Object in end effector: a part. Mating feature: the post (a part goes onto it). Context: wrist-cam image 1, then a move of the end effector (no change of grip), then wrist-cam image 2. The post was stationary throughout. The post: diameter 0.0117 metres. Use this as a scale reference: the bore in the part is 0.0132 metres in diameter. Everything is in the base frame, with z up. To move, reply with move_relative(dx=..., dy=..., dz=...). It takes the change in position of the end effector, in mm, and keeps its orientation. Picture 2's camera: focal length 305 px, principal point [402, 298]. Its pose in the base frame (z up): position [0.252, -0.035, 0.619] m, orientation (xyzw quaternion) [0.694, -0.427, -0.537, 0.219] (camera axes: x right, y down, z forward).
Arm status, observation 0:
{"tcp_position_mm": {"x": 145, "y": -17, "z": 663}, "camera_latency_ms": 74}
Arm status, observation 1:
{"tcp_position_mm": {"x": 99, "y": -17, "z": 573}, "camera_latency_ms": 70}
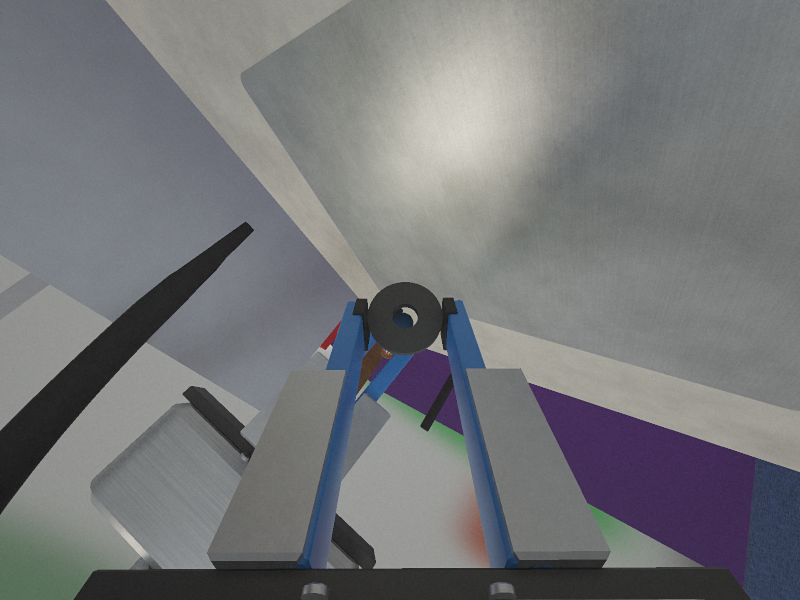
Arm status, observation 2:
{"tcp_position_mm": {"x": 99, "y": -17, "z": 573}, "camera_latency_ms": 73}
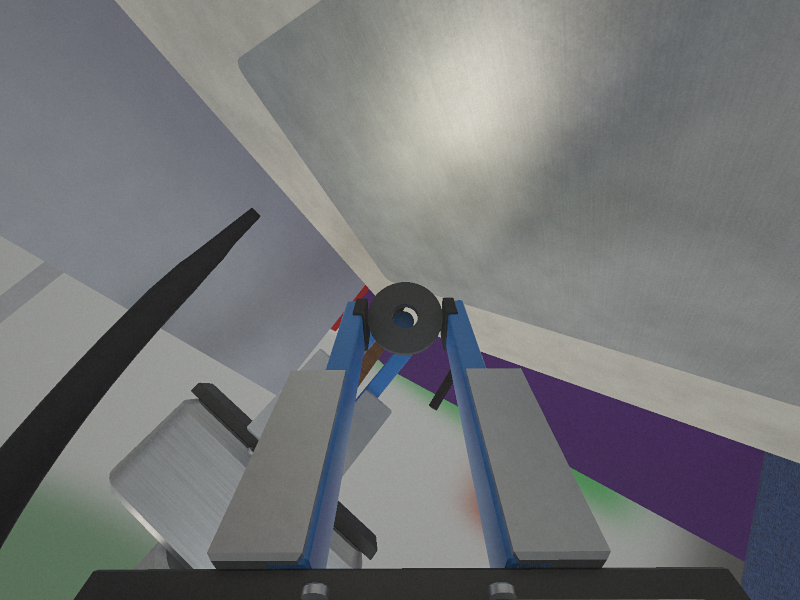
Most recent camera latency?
73 ms
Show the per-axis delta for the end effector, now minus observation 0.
{"x": -46, "y": 0, "z": -90}
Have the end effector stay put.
move_relative(dx=0, dy=0, dz=0)
